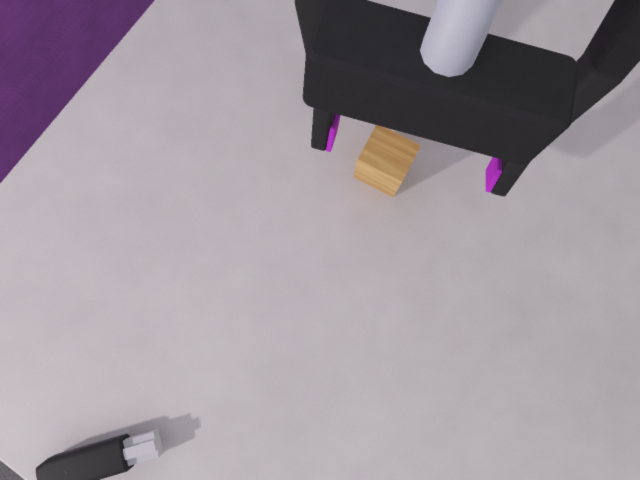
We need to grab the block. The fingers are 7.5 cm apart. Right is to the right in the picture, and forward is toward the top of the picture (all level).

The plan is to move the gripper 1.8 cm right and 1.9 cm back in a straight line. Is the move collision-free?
No
